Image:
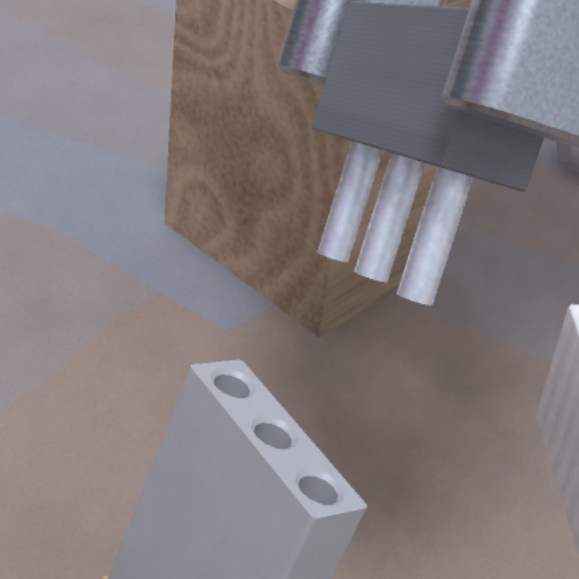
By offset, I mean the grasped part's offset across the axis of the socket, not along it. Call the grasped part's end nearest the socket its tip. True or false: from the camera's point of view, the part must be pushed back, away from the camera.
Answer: True
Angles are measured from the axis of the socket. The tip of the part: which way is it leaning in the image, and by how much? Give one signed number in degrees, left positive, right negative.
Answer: -6.5°
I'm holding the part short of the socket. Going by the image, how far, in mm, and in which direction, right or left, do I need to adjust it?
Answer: 3.4 mm, left
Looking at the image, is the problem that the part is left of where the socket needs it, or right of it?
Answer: It's right of it.
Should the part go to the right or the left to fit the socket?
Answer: It should go to the left.
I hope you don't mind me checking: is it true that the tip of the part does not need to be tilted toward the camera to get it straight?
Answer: Yes
